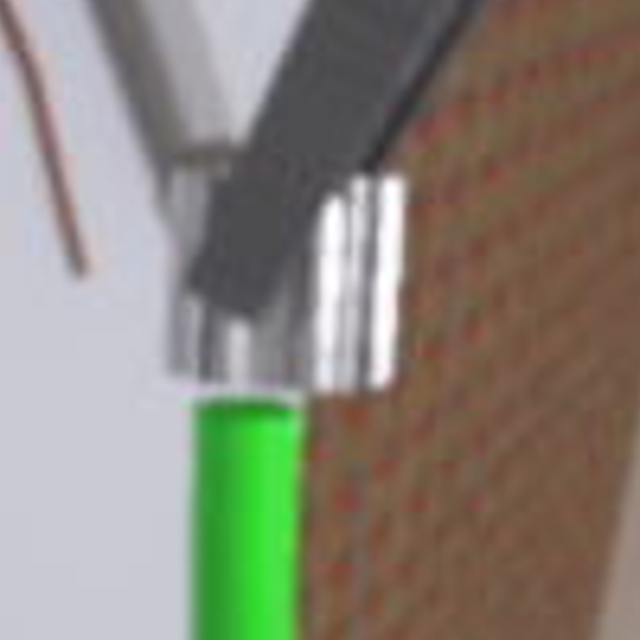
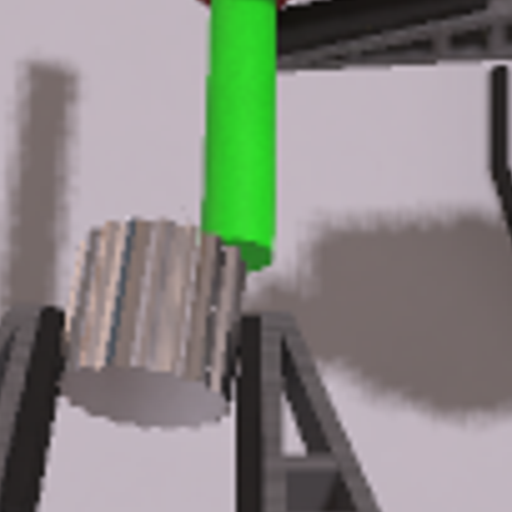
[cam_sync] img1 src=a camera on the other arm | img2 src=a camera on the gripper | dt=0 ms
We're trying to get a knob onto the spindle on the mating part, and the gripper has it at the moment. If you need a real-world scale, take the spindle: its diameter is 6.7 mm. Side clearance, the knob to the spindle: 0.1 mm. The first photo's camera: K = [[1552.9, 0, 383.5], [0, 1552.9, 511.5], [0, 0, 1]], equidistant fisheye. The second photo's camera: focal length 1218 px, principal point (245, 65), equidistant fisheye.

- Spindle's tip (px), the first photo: (244, 407)
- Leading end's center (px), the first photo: (275, 375)
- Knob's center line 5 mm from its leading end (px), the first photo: (279, 300)
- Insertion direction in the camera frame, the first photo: [-0.05, 0.95, 0.30]
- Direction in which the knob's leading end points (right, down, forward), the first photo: [-0.07, 0.97, 0.22]
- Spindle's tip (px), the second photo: (237, 256)
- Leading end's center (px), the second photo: (163, 259)
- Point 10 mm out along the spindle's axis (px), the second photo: (234, 360)
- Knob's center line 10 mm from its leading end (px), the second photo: (147, 362)
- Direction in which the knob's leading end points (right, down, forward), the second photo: [0.10, -0.80, 0.59]
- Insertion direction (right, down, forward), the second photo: [0.02, -0.81, 0.59]
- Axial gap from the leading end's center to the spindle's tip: 0.8 mm
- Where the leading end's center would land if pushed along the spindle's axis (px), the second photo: (163, 251)
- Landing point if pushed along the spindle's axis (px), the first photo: (274, 386)
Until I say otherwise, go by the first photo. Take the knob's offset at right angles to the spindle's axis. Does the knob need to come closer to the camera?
Yes.
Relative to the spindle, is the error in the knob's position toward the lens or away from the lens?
Away from the lens
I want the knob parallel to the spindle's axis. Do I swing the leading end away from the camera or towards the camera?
Away
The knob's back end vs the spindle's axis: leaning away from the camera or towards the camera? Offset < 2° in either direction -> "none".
Away
